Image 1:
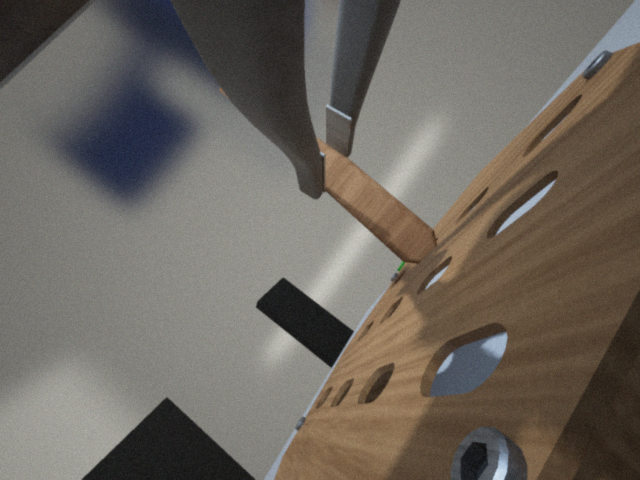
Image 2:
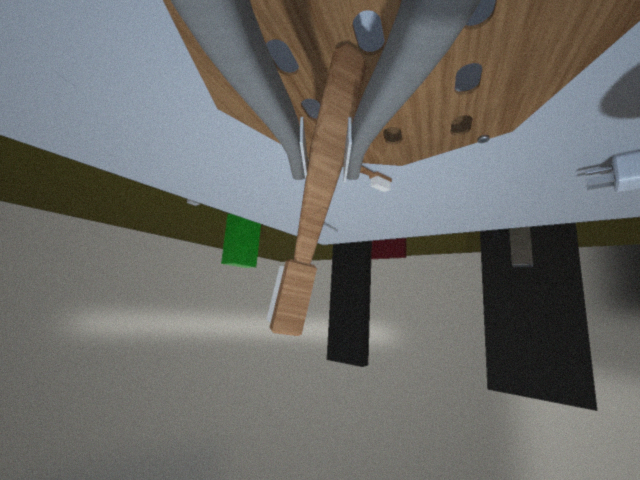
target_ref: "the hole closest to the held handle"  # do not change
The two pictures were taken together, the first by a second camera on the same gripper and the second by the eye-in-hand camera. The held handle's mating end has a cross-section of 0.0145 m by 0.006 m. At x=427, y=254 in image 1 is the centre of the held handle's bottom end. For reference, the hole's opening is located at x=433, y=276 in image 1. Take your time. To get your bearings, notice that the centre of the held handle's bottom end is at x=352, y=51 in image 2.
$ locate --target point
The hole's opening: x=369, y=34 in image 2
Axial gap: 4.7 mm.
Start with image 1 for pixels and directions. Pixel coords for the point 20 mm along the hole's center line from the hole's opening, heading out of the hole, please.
x=380, y=239
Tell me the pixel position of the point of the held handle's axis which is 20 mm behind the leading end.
x=383, y=215
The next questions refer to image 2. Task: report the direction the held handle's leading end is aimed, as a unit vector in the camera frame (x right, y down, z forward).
[0.22, -0.97, 0.11]
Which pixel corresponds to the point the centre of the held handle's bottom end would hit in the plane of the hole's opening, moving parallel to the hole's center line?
x=352, y=41
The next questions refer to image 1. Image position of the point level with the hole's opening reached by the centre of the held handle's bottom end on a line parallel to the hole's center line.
x=440, y=262
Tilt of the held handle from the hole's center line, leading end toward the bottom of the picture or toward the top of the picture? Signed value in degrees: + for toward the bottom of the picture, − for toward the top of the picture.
7.4
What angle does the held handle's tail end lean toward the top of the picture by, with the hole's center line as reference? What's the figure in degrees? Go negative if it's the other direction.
7.4
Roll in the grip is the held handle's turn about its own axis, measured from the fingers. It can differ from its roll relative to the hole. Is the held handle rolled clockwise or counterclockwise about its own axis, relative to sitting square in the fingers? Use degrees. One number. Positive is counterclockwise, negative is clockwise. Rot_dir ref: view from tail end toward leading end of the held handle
-26.1
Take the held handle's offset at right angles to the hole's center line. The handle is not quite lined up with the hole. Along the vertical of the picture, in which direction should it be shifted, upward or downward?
Downward
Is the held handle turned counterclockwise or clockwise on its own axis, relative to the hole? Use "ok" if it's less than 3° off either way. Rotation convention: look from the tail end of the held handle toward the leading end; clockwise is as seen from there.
counterclockwise
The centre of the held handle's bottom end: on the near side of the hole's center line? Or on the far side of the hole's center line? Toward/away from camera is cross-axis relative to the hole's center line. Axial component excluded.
far side
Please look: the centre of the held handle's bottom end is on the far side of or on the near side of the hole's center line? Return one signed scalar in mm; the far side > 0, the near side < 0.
5
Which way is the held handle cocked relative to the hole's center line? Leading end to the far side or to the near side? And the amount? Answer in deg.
7.6° to the near side
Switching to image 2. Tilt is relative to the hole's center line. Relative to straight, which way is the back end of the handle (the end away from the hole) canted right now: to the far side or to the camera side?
Far side
